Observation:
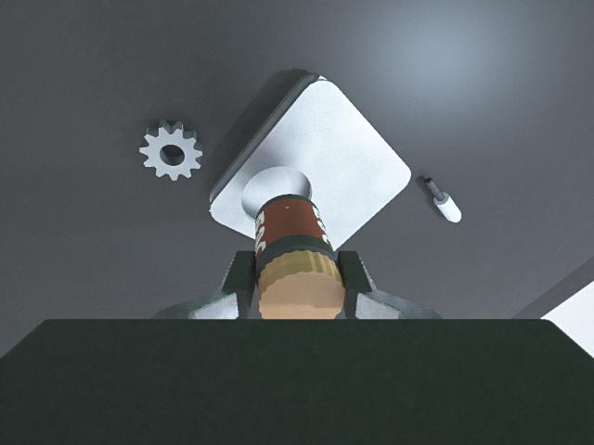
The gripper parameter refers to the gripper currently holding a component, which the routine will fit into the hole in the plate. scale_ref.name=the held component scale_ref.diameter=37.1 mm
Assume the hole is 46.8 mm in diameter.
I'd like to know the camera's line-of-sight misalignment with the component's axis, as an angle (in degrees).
34 degrees
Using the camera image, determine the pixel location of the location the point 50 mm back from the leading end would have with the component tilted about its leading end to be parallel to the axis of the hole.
(316, 290)
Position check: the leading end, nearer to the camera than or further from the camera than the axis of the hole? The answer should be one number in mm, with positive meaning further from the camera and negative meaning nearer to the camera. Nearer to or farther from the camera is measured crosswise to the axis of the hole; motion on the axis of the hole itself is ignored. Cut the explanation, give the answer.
-2.2
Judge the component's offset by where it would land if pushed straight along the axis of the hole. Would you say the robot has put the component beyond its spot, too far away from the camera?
No
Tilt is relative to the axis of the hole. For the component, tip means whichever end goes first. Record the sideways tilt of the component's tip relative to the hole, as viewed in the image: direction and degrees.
Right, 7°
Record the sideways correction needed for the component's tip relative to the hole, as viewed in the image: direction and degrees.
Left, 7°
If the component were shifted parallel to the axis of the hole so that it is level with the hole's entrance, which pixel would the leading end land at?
(277, 195)
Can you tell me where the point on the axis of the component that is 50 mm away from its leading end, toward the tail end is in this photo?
(299, 285)
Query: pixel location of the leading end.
(287, 220)
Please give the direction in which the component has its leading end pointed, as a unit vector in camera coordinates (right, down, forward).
[-0.13, -0.56, 0.82]
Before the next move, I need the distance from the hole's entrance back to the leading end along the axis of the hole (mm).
26.0 mm
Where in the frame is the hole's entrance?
(277, 198)
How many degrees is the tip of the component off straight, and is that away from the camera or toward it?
8°, away from the camera
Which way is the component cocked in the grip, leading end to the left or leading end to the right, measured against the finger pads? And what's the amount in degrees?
left, 7 degrees
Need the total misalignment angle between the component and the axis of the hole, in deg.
10 degrees
